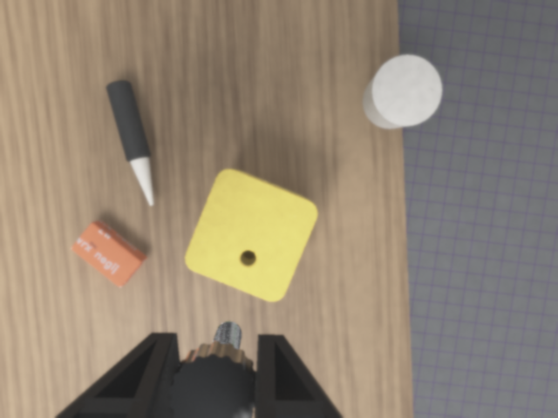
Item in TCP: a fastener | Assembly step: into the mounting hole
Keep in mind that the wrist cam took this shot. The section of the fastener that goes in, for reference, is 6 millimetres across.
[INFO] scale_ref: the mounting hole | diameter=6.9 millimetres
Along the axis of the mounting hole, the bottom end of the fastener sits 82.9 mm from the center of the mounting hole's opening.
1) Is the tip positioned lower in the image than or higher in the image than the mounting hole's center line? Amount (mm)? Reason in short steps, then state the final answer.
Tip at (229, 333), mounting hole at (248, 258)
Gap along the axis ≈ 82.9 mm
Pushed straight in, it lands at (247, 259)
Its miss has a component of 1.4 px toward the bottom of the picture
Scale that way ≈ 2.32 px/mm
Offset = 1.4 / 2.32 = 0.6 mm
Final answer: Lower, 0.6 mm

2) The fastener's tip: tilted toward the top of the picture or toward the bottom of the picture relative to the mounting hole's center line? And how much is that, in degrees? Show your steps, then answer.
Tip at (229, 333)
20 mm back along its center line: (218, 375)
If it were straight, that would be at (218, 375)
The difference has a component of 0.0 px toward the bottom of the picture
At about 5.42 px/mm, that's 0.0 / 5.42 = 0.0 mm
Its tail end leans asin(0.0 / 20) = 0° that way
Final answer: 0 degrees

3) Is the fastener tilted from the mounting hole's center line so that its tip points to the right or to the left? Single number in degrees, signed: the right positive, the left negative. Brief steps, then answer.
Tip at (229, 333)
20 mm back along its center line: (218, 375)
If it were straight, that would be at (218, 375)
The difference has a component of 0.0 px to the right
At about 5.6 px/mm, that's 0.0 / 5.6 = 0.0 mm
Its tail end leans asin(0.0 / 20) = 0° that way
Final answer: 0

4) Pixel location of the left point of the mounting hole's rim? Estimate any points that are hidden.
(240, 258)

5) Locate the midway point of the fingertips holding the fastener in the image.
(219, 361)

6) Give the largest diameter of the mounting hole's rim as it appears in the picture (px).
16 px

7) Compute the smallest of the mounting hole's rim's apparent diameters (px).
16 px

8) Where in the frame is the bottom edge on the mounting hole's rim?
(248, 266)

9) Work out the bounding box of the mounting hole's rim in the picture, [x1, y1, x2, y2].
[240, 250, 256, 266]

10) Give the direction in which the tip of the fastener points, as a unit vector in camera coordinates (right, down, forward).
[-0.01, -0.07, 1.00]

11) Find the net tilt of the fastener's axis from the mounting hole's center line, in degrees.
0 degrees
